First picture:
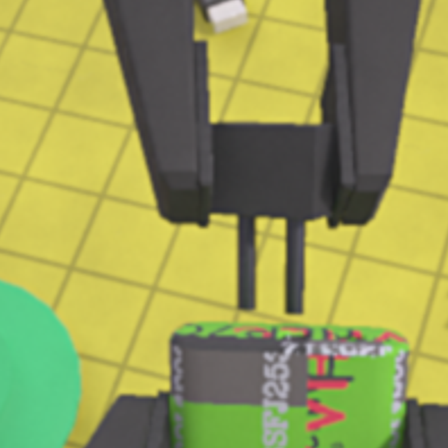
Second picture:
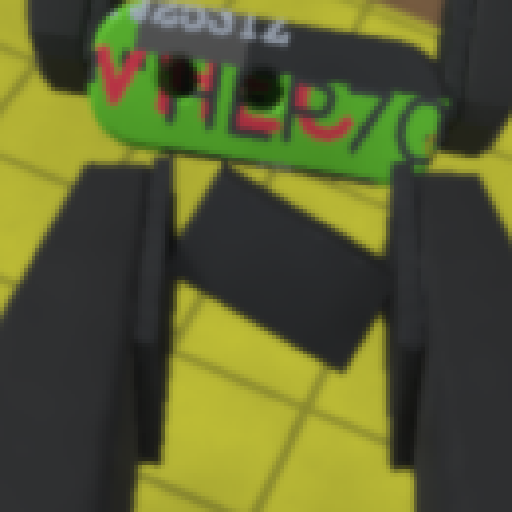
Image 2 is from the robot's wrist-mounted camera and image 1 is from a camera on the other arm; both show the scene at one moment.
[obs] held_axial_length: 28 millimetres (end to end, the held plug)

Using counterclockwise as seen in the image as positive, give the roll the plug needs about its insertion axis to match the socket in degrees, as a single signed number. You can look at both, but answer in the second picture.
21.9
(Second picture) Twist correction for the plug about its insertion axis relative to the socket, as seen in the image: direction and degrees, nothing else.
counterclockwise 21.9°
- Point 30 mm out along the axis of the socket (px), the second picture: (203, 91)
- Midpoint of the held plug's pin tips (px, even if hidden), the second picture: (280, 234)
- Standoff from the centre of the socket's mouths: 0.0 cm
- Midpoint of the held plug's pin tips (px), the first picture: (270, 311)
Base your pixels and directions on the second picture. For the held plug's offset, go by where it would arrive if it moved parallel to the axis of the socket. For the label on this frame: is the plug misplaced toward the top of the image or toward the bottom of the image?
Bottom
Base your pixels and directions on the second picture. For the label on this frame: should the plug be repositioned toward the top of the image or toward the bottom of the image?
Top
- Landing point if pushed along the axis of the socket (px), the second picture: (280, 234)
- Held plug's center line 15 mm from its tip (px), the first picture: (271, 211)
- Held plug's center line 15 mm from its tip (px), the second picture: (280, 255)
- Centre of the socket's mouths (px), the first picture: (322, 335)
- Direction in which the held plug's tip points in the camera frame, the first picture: [-0.02, 0.93, 0.37]
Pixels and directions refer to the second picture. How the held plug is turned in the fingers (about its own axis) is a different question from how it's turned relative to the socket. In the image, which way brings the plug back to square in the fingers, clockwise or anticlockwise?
anticlockwise
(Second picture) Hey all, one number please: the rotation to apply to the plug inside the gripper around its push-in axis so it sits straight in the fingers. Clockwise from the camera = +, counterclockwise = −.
-29.4°
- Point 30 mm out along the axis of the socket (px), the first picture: (331, 112)
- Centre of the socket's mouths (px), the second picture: (220, 84)
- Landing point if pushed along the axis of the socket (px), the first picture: (270, 312)
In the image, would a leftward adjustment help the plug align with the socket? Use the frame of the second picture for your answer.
Yes
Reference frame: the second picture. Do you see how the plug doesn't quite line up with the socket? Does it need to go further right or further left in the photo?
It needs to go further left.
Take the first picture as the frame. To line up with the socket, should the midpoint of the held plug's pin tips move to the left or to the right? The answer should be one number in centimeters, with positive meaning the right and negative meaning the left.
0.8
